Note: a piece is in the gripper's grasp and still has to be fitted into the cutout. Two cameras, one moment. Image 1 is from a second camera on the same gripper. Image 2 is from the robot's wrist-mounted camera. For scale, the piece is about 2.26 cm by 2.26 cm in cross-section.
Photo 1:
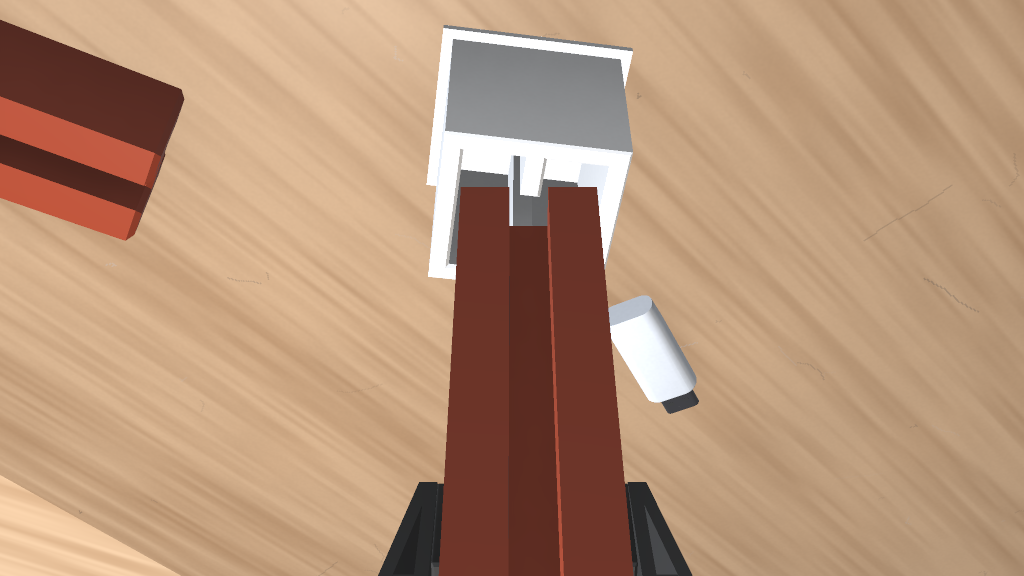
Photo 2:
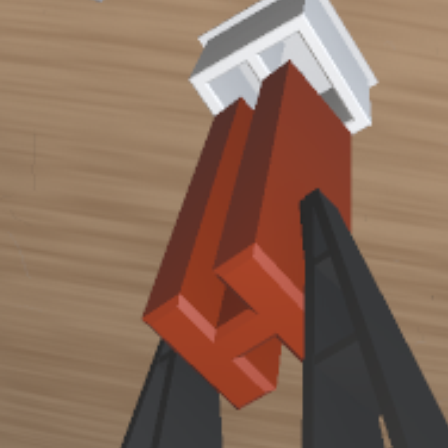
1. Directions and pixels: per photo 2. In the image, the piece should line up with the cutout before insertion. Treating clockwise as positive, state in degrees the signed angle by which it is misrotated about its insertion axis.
-7.7°

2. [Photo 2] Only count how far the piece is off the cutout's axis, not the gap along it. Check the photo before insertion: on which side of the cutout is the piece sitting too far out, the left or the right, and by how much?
The right, 1.5 mm

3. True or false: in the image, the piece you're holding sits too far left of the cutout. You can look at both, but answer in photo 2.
False

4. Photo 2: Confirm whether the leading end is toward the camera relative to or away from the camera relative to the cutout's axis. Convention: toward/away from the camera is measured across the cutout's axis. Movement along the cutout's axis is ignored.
away
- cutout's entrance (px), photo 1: (526, 218)
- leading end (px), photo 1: (528, 236)
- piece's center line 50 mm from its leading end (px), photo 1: (531, 453)
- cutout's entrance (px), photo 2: (280, 101)
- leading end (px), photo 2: (283, 122)
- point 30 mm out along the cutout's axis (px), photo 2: (270, 153)
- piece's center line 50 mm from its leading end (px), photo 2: (264, 228)
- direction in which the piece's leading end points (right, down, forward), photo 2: [0.10, -0.51, 0.85]
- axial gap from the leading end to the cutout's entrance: 8.1 mm
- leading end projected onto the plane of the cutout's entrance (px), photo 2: (285, 109)
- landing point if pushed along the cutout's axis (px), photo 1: (527, 208)
